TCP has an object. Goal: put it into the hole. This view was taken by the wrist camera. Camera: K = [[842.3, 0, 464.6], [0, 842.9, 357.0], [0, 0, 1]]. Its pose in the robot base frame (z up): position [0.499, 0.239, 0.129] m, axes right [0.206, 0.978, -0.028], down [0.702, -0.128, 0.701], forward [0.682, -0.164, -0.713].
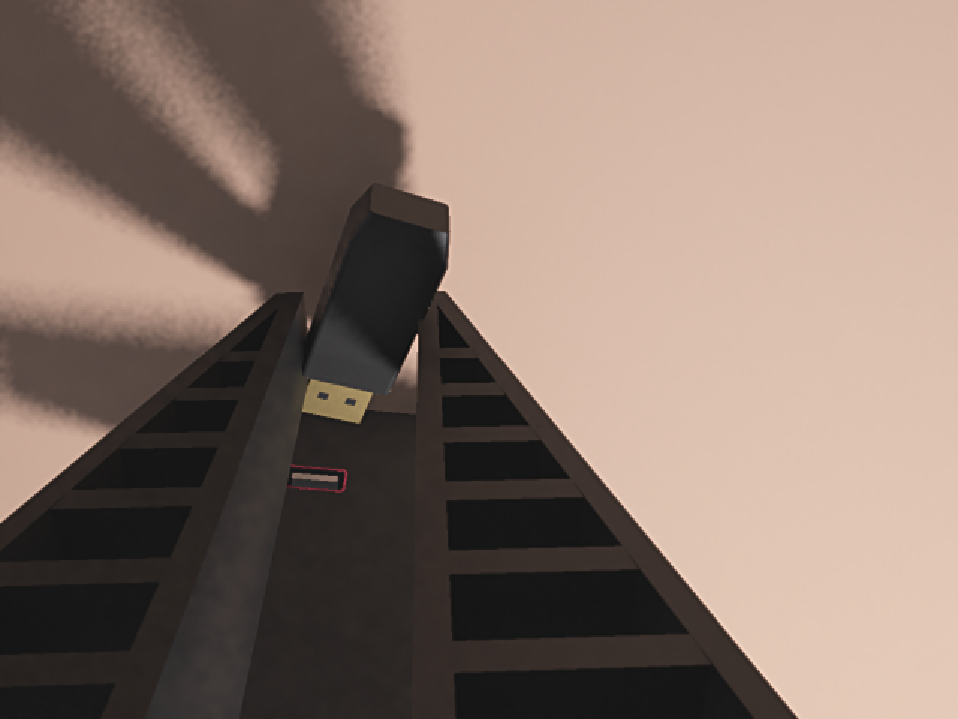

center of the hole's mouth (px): (314, 478)
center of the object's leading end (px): (330, 409)
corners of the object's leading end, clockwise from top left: (300, 394), (360, 407), (359, 424), (298, 411)
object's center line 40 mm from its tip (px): (392, 253)
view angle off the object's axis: 42.7°
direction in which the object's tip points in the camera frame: [-0.36, 0.67, 0.65]
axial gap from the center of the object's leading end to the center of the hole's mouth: 21 mm
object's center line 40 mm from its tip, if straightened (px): (327, 243)
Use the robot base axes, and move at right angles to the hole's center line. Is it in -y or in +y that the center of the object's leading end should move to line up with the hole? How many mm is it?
-y, 3 mm
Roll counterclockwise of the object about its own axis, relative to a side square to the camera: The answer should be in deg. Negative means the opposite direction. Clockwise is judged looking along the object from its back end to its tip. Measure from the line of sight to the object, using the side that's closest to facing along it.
12.2
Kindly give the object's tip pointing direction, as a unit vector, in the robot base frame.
[0.84, -0.54, 0.02]
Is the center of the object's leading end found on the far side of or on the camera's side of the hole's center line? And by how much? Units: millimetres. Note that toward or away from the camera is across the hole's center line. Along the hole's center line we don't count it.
0 mm
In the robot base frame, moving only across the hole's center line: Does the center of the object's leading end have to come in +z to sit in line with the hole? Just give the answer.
yes
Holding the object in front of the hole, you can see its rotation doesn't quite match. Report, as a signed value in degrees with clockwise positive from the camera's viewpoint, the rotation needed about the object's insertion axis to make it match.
+4.0 degrees
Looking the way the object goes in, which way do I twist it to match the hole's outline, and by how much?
Clockwise, 4.0°
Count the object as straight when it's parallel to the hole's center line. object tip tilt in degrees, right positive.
-15.1
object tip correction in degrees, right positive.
15.1
